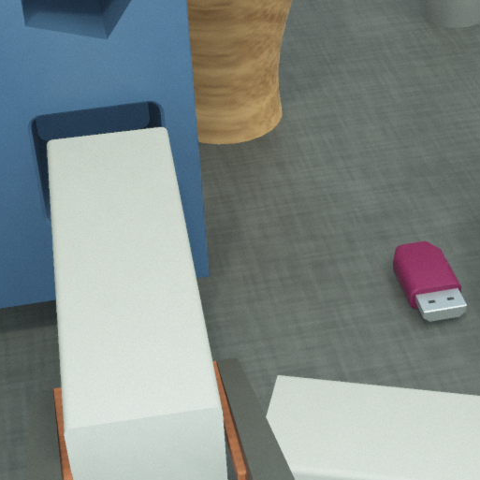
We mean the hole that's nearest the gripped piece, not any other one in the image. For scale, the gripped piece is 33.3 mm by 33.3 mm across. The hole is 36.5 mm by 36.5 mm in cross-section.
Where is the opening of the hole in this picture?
[102, 165]
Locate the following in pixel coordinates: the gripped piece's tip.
[113, 182]
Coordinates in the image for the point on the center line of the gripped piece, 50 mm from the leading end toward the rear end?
[127, 296]
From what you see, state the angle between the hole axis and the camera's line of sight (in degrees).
32 degrees
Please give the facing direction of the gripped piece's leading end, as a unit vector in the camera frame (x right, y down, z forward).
[-0.18, -0.62, 0.77]
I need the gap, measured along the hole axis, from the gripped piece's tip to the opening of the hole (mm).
9.4 mm
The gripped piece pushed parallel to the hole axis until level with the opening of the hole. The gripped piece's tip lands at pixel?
[110, 164]
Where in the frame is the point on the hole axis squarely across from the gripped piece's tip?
[105, 183]
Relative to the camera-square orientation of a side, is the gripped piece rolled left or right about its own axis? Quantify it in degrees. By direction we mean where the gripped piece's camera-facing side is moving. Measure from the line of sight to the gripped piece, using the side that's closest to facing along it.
0 degrees
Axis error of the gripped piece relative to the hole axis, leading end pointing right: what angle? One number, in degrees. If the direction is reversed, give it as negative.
2
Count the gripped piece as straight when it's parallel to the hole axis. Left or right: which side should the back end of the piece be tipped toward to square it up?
Right
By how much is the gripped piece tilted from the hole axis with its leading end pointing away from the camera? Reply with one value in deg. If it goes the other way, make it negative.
-3
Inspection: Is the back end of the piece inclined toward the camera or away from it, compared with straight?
The back end is inclined 3° away from the camera.
